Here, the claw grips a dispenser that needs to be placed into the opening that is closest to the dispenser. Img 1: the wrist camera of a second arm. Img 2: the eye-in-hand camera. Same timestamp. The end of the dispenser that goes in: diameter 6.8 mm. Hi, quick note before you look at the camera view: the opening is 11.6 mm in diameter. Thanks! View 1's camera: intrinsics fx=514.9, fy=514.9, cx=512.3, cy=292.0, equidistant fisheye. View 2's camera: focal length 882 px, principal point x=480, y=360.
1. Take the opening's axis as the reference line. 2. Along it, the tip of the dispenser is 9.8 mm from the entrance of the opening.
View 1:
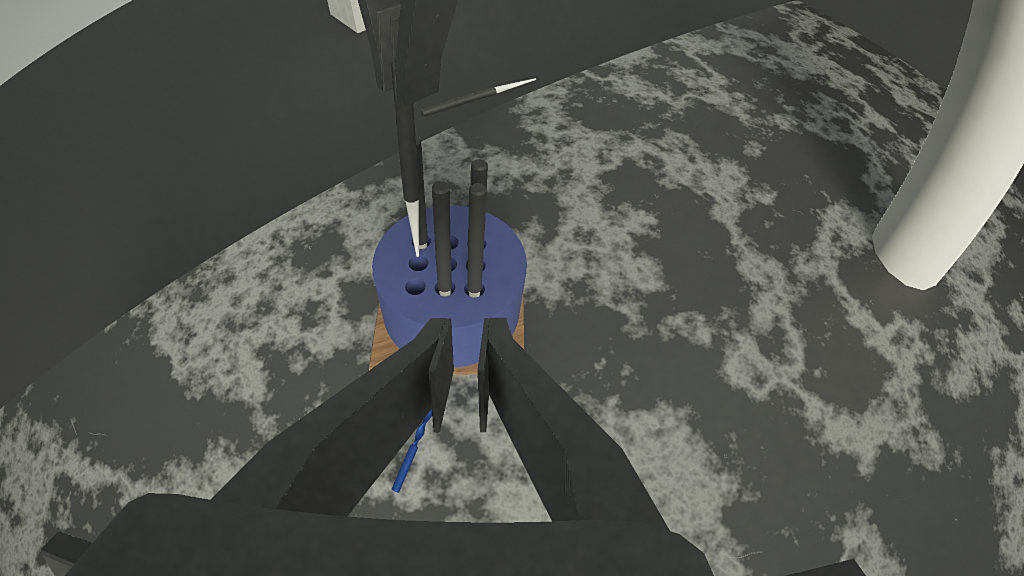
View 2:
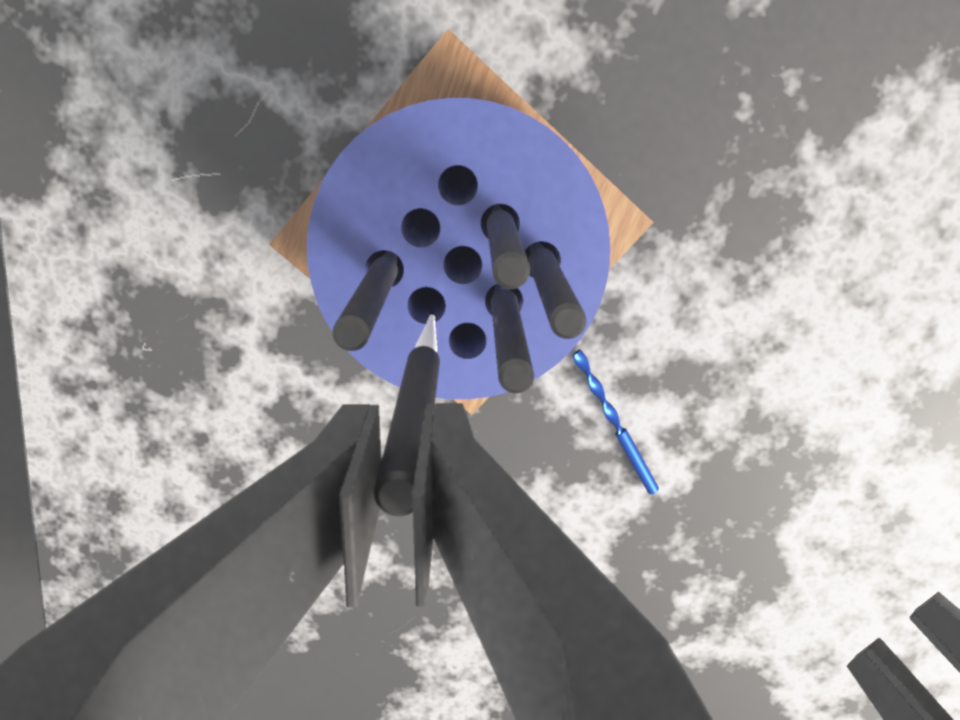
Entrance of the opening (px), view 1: x=418, y=263
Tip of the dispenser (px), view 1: x=417, y=255
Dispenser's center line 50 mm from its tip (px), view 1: x=411, y=190
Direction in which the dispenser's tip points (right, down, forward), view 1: [-0.08, 0.57, 0.82]
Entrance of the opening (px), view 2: x=426, y=305
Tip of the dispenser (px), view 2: x=432, y=317
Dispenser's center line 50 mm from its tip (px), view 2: x=422, y=366
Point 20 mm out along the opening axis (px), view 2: x=423, y=321
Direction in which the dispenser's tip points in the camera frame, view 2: [-0.01, -0.28, 0.96]
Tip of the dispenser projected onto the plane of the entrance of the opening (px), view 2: x=433, y=309
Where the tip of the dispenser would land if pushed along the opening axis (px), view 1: x=418, y=266
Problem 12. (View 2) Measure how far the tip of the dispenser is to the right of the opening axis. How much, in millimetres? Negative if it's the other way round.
2.1
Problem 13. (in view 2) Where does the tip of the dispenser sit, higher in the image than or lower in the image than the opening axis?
Lower
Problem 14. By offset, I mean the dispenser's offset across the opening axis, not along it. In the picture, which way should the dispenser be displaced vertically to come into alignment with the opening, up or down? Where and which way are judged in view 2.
Up
